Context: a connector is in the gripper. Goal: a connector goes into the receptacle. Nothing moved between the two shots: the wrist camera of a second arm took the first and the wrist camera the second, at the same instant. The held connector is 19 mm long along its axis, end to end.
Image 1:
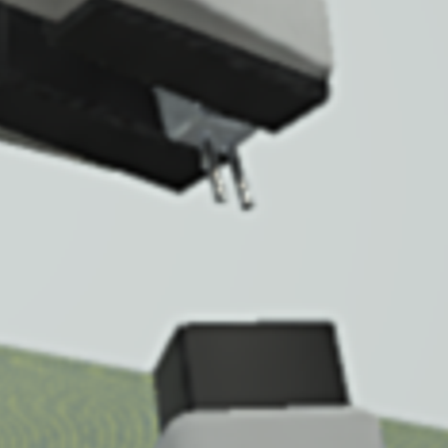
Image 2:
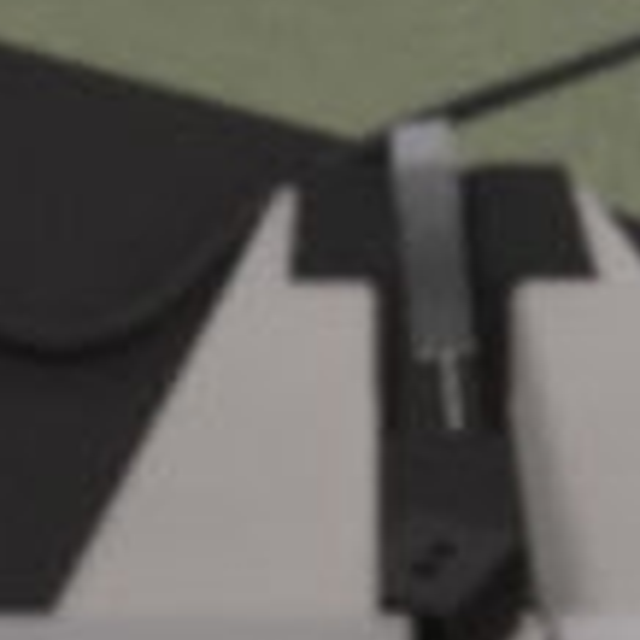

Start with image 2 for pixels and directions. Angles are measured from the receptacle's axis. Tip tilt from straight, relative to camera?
1.7° away from the camera.
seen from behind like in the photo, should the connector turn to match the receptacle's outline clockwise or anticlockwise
clockwise
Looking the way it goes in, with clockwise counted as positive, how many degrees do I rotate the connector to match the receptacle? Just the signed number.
+28.6
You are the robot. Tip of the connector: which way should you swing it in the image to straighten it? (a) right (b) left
b
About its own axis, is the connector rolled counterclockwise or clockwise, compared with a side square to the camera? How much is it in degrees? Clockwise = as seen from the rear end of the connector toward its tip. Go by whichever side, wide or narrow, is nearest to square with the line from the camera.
Unclear from this view: somewhere between 39.0° clockwise and 9.0° counterclockwise. I'd look again from closer, or from another side.
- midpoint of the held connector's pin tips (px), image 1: (234, 203)
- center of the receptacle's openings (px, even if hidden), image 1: (240, 343)
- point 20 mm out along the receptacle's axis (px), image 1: (199, 97)
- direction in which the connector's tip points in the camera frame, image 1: [0.14, 0.84, -0.53]
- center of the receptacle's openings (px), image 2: (432, 558)
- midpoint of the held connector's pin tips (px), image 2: (453, 415)
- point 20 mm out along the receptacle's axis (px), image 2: (430, 281)
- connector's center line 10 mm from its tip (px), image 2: (437, 275)
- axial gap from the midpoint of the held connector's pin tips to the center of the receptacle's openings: 10.4 mm
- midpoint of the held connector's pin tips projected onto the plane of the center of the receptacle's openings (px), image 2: (453, 555)
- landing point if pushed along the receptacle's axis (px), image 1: (257, 336)
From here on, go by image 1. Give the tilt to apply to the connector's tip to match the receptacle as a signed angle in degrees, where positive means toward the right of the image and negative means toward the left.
-5.3°
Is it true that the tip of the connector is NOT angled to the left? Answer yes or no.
yes
